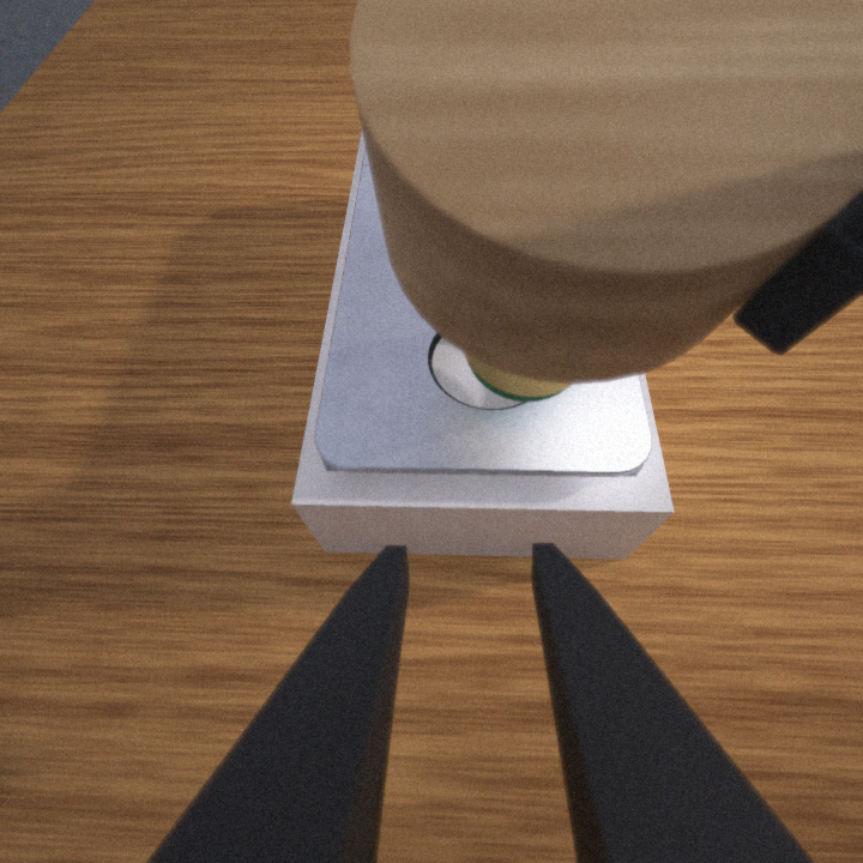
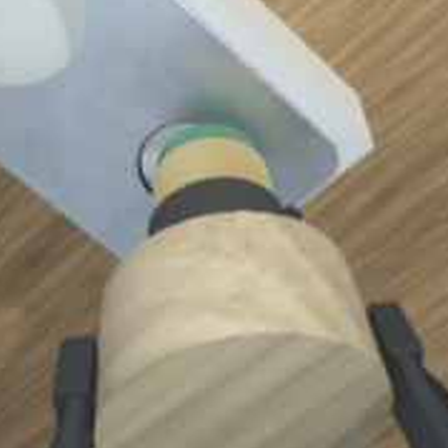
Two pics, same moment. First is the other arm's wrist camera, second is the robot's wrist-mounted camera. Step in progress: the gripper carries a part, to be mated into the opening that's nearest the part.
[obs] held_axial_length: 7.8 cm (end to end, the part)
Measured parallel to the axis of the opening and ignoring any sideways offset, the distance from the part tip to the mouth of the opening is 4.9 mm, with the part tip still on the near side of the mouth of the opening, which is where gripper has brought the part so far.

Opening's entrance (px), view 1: (490, 356)
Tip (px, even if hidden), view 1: (524, 346)
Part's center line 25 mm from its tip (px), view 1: (540, 294)
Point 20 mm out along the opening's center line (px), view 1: (496, 301)
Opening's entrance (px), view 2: (189, 168)
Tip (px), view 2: (207, 162)
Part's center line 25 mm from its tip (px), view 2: (216, 224)
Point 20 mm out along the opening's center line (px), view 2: (181, 206)
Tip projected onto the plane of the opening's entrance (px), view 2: (208, 153)
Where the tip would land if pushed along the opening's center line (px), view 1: (522, 359)
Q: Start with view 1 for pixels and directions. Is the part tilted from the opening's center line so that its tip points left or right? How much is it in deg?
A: 2 degrees left
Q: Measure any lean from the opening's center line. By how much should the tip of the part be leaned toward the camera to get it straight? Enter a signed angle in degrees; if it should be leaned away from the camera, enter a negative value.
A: 14°
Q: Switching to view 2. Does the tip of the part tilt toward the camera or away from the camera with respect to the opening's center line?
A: Toward
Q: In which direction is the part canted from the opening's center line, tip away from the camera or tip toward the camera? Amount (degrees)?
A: 8 degrees toward
